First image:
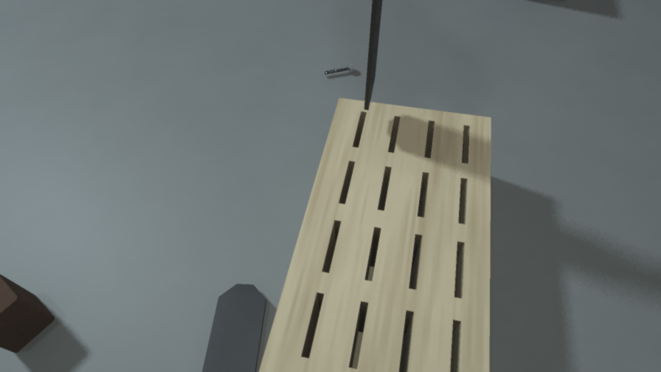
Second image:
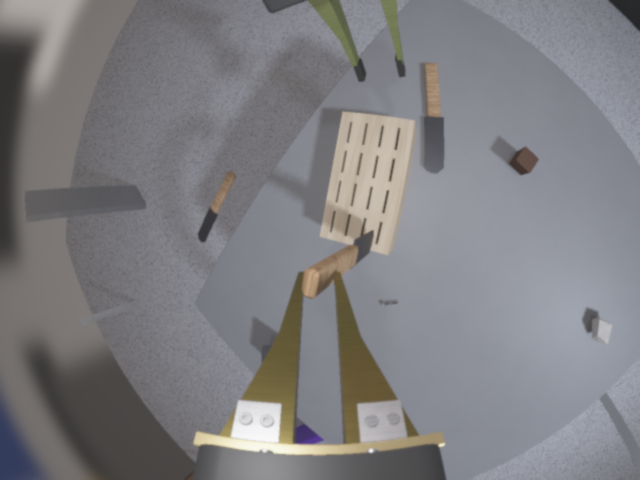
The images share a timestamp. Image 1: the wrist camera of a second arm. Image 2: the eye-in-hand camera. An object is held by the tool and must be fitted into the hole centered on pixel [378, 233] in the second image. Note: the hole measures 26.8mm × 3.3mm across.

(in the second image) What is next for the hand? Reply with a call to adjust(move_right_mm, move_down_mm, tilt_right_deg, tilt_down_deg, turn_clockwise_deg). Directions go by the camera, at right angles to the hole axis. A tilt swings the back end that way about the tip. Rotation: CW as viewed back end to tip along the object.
adjust(4.7, -7.0, 1, -1, 1)
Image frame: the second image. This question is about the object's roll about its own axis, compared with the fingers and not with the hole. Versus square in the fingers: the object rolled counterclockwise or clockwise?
clockwise
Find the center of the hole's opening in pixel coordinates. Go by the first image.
(359, 128)
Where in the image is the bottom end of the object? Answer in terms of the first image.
(368, 104)
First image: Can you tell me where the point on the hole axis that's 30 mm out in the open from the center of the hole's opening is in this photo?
(361, 87)
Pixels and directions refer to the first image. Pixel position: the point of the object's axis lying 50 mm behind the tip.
(376, 20)
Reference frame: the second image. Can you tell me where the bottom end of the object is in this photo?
(372, 240)
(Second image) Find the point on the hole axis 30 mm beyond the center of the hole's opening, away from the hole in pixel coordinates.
(373, 236)
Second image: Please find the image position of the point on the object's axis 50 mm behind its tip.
(360, 249)
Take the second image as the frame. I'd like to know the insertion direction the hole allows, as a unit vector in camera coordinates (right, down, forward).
[0.40, -0.14, 0.91]
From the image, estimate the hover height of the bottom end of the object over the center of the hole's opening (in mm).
11.8 mm
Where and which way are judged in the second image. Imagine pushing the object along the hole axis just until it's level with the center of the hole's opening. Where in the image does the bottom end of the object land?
(374, 238)
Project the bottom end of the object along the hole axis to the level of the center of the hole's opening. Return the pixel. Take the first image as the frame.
(367, 119)
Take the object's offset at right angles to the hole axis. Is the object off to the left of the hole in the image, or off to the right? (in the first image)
It's off to the right.
